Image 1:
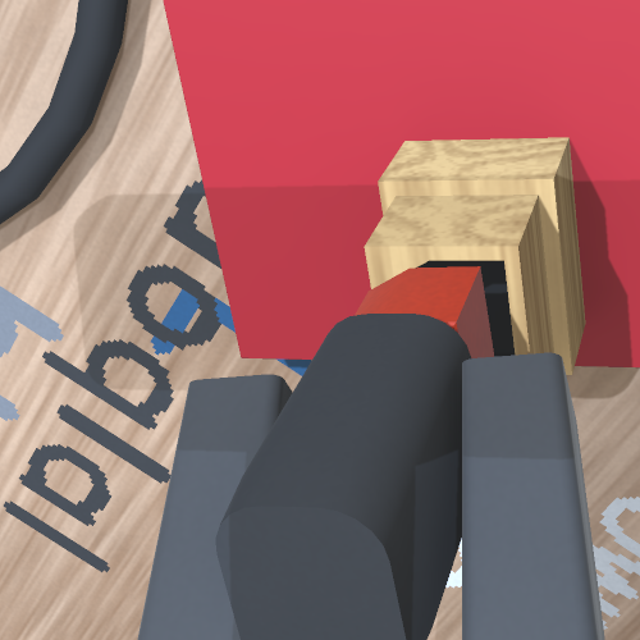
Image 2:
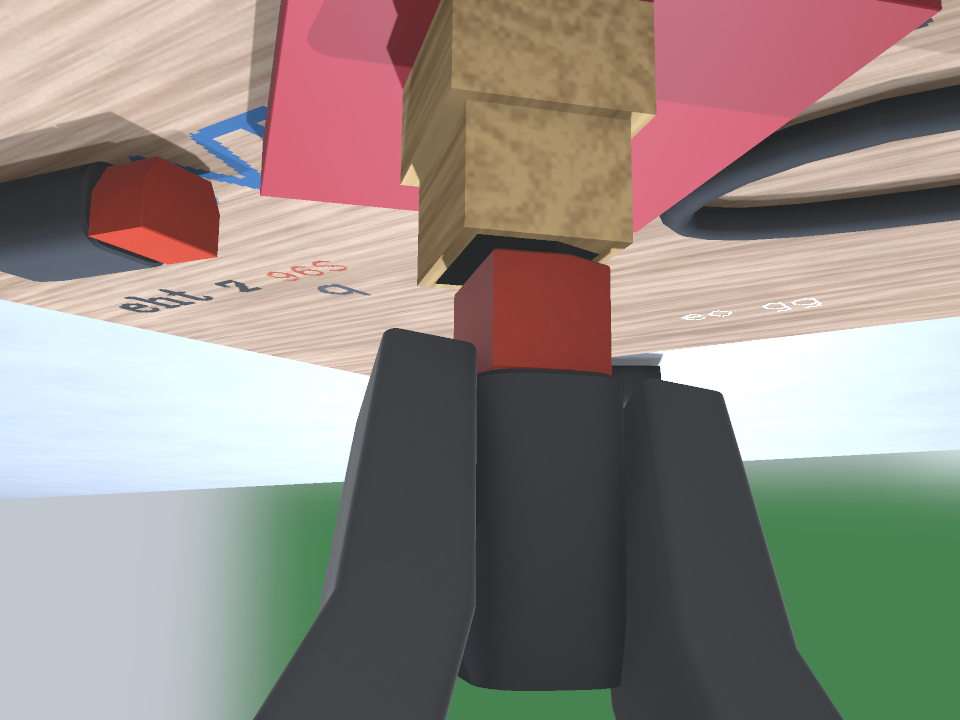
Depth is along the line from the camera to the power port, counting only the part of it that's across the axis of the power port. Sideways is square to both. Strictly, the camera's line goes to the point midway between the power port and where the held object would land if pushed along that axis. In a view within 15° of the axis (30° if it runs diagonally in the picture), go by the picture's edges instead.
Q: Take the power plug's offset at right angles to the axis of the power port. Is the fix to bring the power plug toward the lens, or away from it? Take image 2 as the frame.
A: Toward the lens, 1 mm.
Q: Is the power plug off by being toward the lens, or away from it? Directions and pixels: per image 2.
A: Away from the lens, 1 mm.
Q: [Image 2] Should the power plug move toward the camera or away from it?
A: toward
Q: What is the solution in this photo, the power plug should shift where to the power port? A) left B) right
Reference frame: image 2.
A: A
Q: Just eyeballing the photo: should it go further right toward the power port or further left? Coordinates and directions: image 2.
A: It should go further left.
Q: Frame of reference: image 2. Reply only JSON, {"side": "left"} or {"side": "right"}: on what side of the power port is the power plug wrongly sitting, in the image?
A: {"side": "right"}
